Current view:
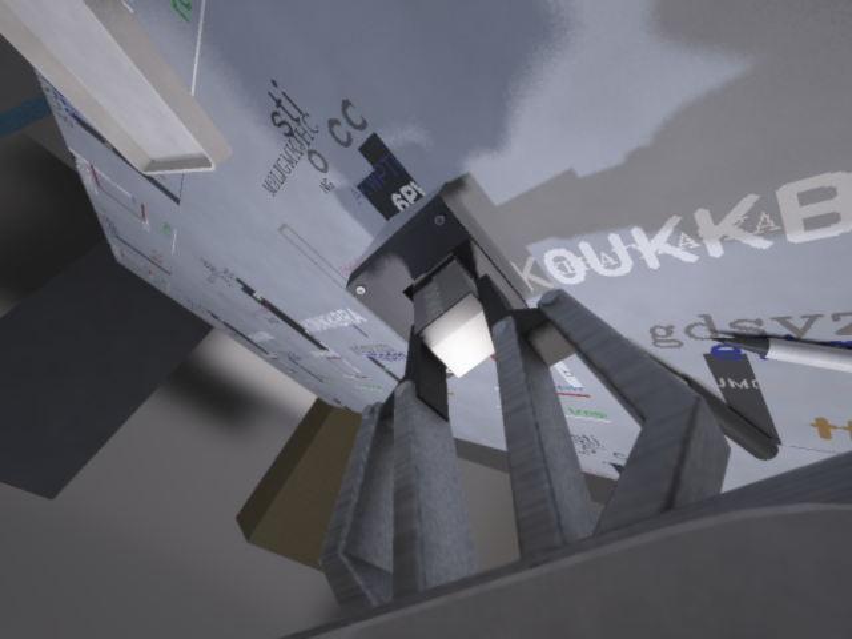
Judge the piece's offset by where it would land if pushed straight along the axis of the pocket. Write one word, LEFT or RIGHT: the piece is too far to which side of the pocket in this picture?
RIGHT
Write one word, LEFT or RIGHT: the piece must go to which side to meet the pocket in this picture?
LEFT
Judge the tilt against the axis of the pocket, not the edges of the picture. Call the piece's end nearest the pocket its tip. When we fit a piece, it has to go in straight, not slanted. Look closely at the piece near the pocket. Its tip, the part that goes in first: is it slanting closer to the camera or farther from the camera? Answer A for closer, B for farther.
B
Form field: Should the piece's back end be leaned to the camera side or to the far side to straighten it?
The back end should be leaned 6° to the far side.
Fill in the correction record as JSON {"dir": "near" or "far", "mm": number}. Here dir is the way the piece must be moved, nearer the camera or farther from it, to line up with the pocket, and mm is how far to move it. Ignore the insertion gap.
{"dir": "far", "mm": 5.2}
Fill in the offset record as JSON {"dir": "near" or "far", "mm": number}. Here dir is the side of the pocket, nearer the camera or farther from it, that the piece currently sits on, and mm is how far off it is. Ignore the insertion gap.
{"dir": "near", "mm": 5.2}
